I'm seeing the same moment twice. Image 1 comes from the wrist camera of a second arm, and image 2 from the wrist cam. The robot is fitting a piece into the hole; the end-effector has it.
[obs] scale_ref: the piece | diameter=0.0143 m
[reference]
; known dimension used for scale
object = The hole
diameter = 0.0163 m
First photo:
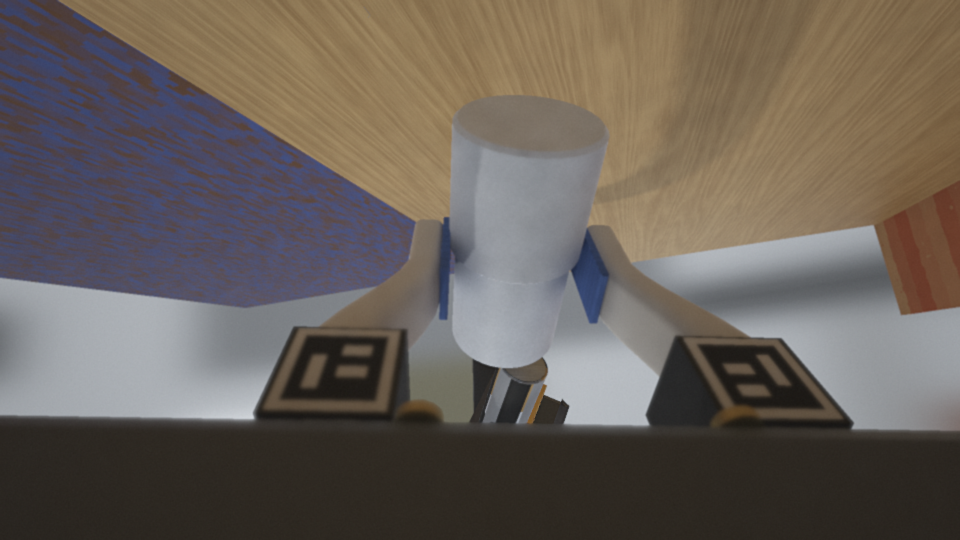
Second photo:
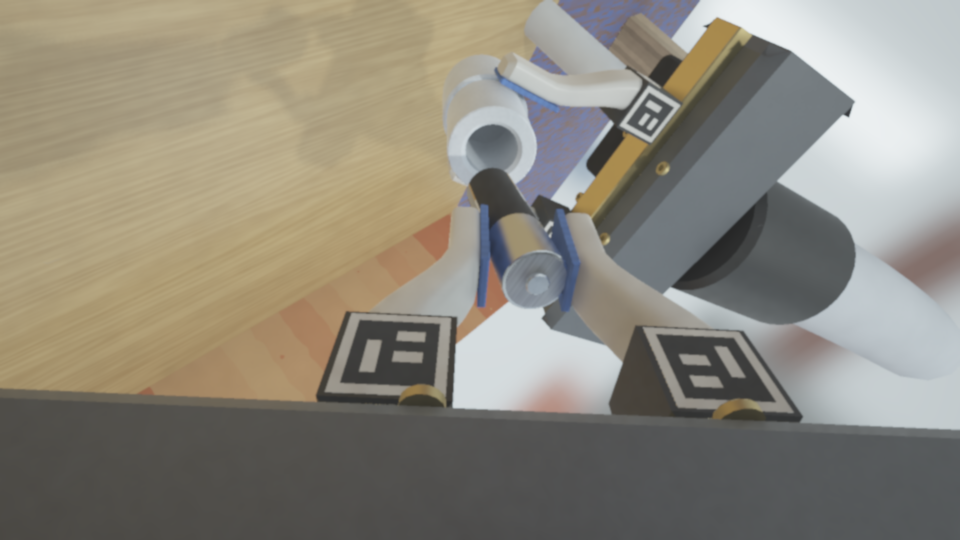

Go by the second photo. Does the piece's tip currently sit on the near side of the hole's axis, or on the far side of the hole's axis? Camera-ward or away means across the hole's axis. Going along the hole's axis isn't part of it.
Far side
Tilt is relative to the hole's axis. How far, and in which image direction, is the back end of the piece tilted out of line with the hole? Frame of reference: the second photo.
7.1° to the right
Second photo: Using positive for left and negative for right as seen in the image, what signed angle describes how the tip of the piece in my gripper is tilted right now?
7.1°
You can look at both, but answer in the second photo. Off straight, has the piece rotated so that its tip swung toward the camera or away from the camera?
Away from the camera
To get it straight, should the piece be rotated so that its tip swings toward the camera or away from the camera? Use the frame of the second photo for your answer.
Toward the camera
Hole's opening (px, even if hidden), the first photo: (502, 328)
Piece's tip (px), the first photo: (523, 363)
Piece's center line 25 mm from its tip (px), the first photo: (503, 417)
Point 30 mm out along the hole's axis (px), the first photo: (493, 395)
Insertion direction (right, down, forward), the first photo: [0.05, -0.78, -0.62]
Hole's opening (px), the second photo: (491, 151)
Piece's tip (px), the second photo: (490, 190)
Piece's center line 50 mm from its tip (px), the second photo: (536, 281)
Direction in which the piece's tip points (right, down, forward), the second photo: [-0.16, -0.51, 0.85]
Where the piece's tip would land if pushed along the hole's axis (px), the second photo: (487, 173)
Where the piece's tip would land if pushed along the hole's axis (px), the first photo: (529, 336)
